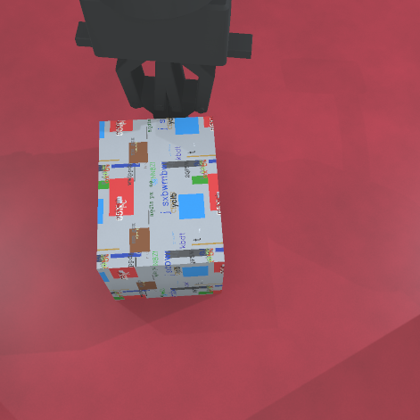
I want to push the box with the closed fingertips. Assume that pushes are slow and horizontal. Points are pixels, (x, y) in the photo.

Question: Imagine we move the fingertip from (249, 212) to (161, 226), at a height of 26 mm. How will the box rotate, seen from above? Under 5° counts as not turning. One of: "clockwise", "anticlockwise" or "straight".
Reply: clockwise
